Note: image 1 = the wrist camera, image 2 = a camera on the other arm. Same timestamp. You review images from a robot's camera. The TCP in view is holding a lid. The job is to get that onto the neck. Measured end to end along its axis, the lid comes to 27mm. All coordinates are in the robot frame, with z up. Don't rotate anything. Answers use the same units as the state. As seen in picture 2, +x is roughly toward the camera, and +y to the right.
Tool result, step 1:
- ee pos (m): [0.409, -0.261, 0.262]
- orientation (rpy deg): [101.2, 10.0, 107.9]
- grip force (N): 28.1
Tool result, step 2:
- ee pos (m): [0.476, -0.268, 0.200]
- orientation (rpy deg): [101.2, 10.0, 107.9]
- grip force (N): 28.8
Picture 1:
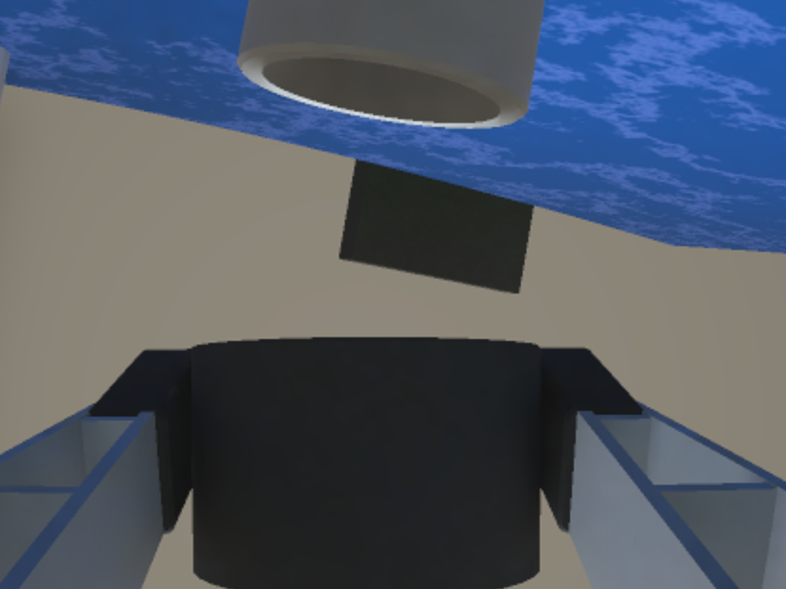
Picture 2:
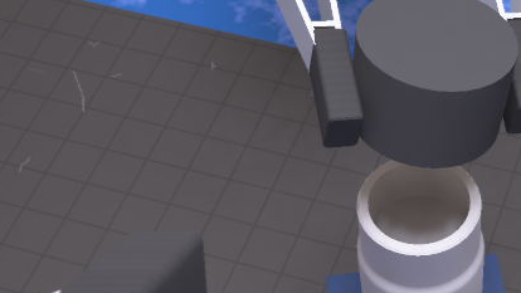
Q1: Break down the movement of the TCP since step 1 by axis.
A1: [0.067, -0.007, -0.062]
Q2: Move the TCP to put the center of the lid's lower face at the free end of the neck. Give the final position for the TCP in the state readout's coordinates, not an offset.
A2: [0.482, -0.270, 0.167]
